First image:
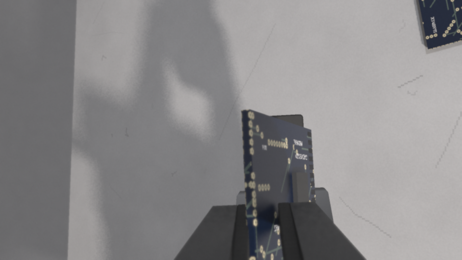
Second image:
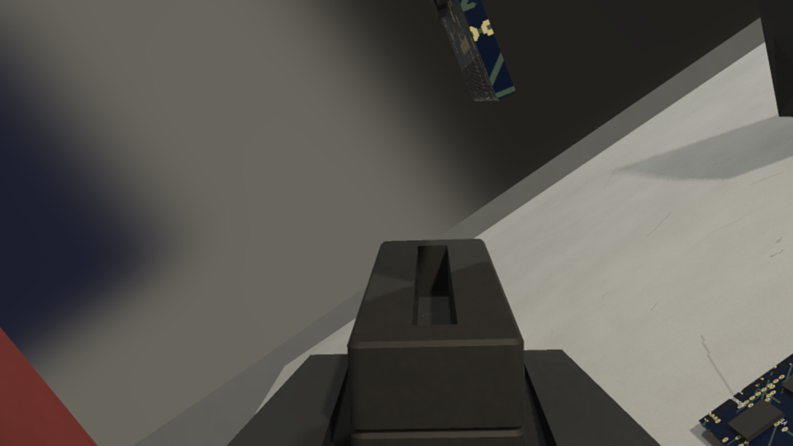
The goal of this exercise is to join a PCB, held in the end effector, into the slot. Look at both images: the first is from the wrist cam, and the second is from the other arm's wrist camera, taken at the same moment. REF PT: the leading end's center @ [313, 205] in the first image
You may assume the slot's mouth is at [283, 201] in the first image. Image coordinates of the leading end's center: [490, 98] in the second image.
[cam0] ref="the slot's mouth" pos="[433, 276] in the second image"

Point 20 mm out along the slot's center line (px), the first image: [287, 204]
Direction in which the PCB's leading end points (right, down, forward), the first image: [0.40, 0.08, 0.91]
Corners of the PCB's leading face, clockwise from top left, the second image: [473, 101], [485, 96], [516, 93], [498, 101]
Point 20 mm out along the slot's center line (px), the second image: [428, 86]
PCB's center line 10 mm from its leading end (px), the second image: [454, 5]
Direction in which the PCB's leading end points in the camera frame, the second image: [0.38, 0.92, 0.12]
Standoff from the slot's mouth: 18.5 mm
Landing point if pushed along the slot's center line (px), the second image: [493, 276]
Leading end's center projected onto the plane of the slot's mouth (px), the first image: [306, 202]

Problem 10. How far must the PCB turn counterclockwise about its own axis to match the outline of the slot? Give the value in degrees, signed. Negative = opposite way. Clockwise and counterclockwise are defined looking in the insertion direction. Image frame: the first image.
0.0

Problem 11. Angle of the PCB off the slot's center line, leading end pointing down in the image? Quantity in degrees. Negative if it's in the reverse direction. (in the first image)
-0.8

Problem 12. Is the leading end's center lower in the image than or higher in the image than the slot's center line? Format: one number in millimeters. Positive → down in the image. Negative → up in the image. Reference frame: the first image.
0.3

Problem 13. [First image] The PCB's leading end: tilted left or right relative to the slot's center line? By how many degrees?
Right, 20.3°

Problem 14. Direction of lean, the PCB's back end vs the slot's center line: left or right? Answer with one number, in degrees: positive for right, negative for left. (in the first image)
-20.3

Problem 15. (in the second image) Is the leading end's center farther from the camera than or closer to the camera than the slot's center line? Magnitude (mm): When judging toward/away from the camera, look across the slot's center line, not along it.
Closer, 0.3 mm

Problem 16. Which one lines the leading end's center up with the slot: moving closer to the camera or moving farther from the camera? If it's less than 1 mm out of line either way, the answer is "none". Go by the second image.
none
